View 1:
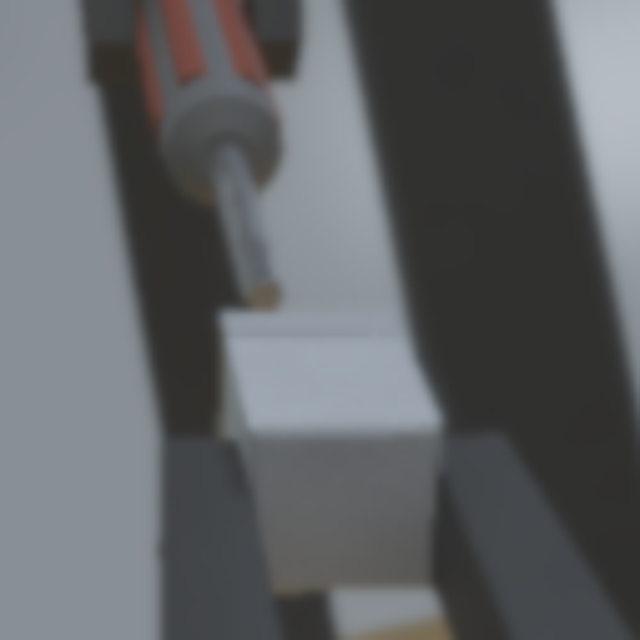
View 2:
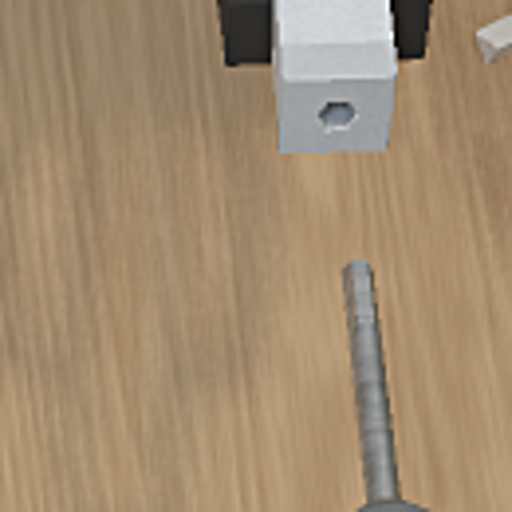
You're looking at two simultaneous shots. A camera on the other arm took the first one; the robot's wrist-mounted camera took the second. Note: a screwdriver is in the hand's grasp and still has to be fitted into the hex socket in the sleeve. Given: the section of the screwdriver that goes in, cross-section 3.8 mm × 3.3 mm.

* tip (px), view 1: (264, 298)
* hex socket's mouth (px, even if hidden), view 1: (304, 384)
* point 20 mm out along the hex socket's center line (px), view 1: (277, 299)
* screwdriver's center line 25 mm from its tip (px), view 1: (237, 198)
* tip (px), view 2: (357, 269)
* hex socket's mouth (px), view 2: (337, 116)
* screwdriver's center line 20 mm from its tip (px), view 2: (372, 401)
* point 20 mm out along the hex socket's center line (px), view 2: (348, 242)
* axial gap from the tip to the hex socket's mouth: 23.1 mm
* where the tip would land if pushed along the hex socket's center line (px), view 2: (343, 122)
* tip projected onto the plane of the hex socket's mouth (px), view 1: (293, 396)
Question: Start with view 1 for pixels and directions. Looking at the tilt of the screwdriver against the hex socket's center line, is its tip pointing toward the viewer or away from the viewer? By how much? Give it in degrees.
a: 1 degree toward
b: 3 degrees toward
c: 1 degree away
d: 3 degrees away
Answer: d
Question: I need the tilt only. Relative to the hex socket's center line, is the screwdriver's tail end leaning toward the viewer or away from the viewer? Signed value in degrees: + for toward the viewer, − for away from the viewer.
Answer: 3
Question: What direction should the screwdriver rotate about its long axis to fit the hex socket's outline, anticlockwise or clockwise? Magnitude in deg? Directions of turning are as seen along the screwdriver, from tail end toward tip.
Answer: Can't tell exactly from this view: somewhere between 4 degrees clockwise and 24 degrees anticlockwise. A closer look or another angle would help.
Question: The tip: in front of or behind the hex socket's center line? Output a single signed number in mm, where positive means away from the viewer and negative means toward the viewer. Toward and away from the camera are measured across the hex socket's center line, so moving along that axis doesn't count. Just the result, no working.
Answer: 0.7
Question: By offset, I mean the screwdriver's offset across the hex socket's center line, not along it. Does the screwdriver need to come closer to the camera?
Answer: Yes.
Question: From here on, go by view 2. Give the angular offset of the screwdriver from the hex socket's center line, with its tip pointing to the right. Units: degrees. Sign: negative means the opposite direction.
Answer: -1
